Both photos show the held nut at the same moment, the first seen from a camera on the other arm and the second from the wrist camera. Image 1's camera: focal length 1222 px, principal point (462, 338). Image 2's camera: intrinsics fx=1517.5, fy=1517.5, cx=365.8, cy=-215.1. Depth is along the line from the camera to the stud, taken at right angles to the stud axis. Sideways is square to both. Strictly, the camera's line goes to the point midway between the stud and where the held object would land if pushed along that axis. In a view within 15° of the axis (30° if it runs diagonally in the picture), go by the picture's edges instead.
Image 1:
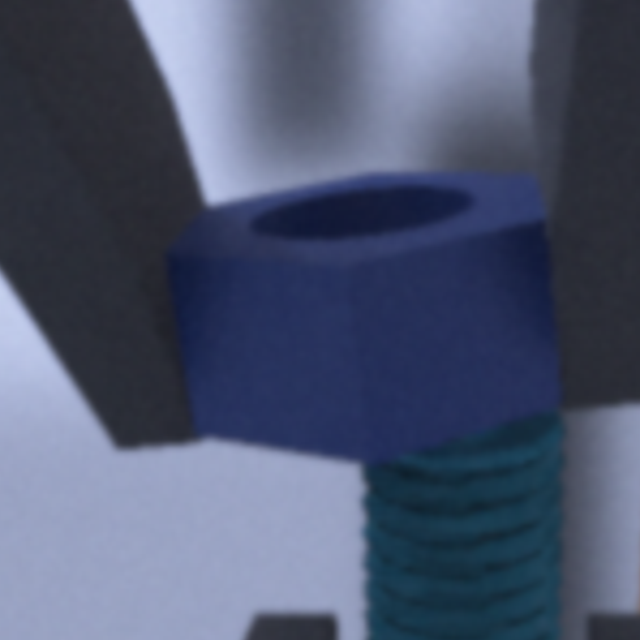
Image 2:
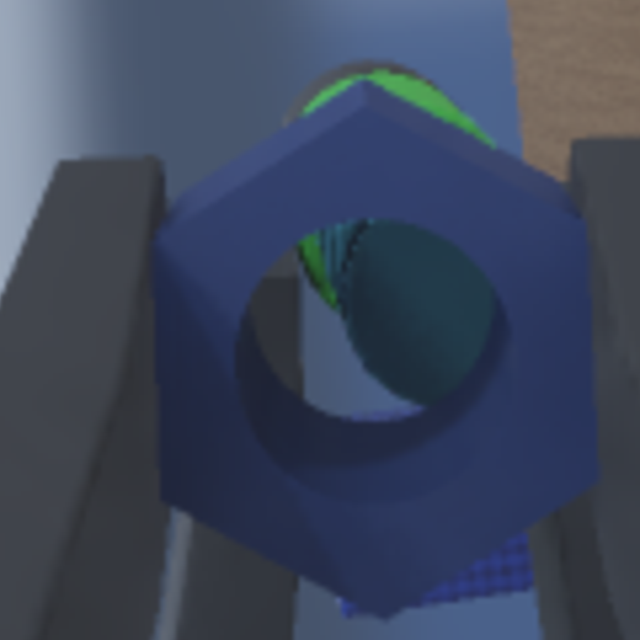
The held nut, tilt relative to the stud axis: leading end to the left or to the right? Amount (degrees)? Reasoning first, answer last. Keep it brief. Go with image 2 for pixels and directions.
Leading end at (372, 297)
10 mm back along its center line: (373, 342)
If it were straight, that would be at (389, 342)
The difference has a component of 14.3 px to the left
At about 16.62 px/mm, that's 14.3 / 16.62 = 0.9 mm
Its tail end leans asin(0.9 / 10) = 5° that way, so its leading end points to the right
Final answer: right, 5 degrees
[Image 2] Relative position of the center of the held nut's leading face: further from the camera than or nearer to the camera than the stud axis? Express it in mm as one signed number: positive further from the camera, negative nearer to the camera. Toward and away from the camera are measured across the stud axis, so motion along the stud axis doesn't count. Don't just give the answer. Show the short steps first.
Image 2: leading end at (372, 297), stud at (454, 299)
Image 1: leading end at (384, 386), stud at (462, 415)
Let g be the gap along the axis, d the offset away from image 2's camera, and s the offset to the right in image 2
s ≈ -4.9 mm
In image 2 it looks -2.9 mm out along the axis: 0.3 g + 0.95 d + 0.07 s = -2.9
In image 1 it looks 2.2 mm out along the axis: 0.92 g - 0.35 d + 0.16 s = 2.2
Solving: g = 2.0 mm, d = -3.3 mm
Final answer: -3.3
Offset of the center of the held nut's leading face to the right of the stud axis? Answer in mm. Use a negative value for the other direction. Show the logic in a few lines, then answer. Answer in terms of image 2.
Leading end at (372, 297), stud at (454, 299)
Gap along the axis ≈ 1.9 mm
Pushed straight on, it lands at (369, 289)
Its miss has a component of 72.3 px to the left
Scale that way ≈ 14.63 px/mm
Offset = 72.3 / 14.63 = 4.9 mm
Final answer: -4.9
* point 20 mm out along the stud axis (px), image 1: (462, 151)
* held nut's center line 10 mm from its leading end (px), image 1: (368, 258)
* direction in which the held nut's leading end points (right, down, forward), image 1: [0.10, 0.94, 0.32]
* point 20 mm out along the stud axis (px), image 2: (511, 397)
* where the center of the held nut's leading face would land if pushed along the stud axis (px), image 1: (385, 409)
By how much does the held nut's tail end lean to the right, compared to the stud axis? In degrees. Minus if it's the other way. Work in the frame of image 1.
-5
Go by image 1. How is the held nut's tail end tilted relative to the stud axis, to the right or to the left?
left
